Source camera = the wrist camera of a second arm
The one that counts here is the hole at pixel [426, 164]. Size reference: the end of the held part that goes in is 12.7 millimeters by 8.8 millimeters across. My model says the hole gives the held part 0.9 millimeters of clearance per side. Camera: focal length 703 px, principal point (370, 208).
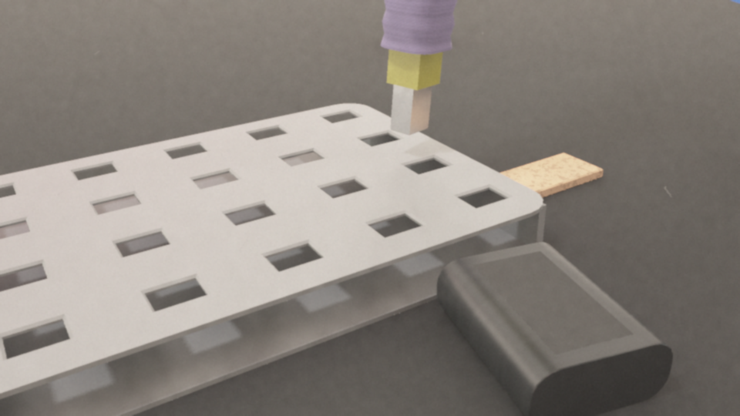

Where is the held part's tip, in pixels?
(409, 129)
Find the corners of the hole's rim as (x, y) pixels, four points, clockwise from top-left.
(403, 163), (434, 155), (450, 164), (419, 173)
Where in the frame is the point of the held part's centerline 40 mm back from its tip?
(418, 22)
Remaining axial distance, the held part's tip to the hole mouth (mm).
10.1 mm
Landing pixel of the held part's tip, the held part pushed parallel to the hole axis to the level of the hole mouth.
(409, 153)
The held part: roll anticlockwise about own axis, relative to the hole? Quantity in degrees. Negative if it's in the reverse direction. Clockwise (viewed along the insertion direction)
+21
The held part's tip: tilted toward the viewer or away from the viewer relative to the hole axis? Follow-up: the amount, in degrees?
Toward, 3 deg
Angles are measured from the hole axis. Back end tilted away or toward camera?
away
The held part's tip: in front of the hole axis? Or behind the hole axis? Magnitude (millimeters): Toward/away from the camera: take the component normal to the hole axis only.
Behind, 10.0 mm
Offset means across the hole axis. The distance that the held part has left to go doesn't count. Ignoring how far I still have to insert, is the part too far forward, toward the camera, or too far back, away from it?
It's too far back.
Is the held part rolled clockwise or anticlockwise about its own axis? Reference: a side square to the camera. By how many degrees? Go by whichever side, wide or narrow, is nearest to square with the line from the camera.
Clockwise, 33 deg
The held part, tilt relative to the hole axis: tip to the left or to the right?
Left
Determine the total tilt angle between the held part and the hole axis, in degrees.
5 deg
